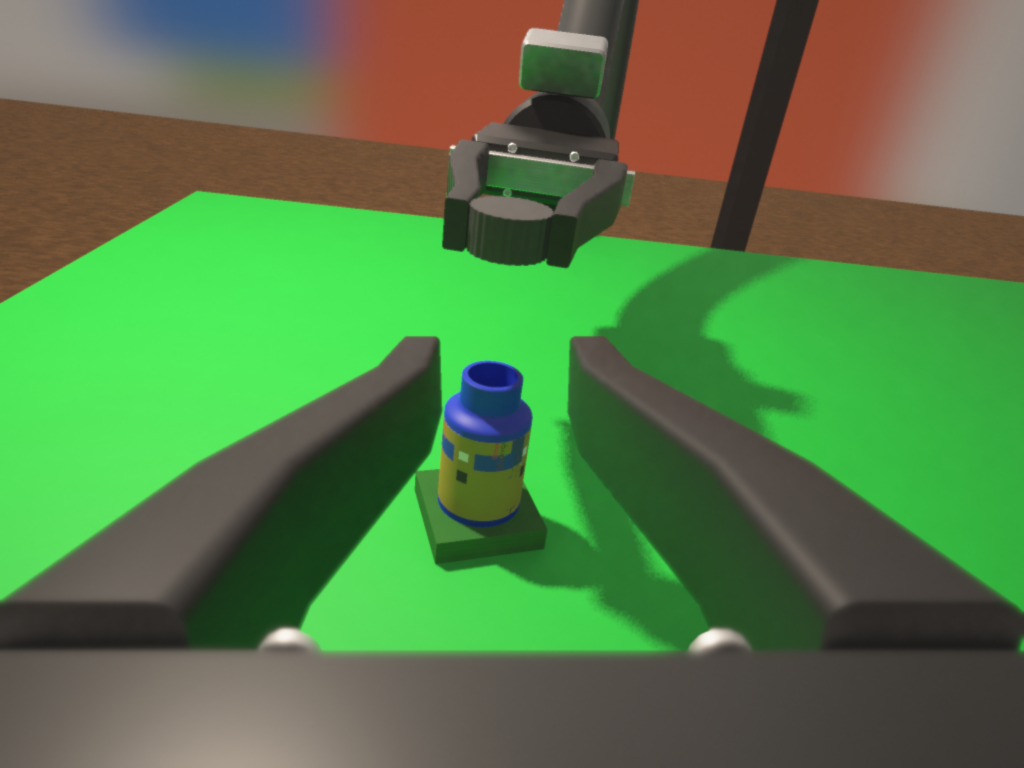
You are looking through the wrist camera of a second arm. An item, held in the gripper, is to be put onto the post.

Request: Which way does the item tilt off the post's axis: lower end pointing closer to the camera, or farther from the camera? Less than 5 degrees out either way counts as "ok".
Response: ok
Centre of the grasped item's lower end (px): [506, 251]
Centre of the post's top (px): [493, 374]
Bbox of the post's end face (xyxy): [463, 360, 522, 389]
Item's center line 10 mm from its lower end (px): [509, 227]
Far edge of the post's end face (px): [494, 361]
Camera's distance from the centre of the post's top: 30.0 cm
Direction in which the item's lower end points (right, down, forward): [-0.11, 0.87, 0.48]
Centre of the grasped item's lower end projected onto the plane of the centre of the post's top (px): [492, 374]
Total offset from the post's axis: 0.1 mm
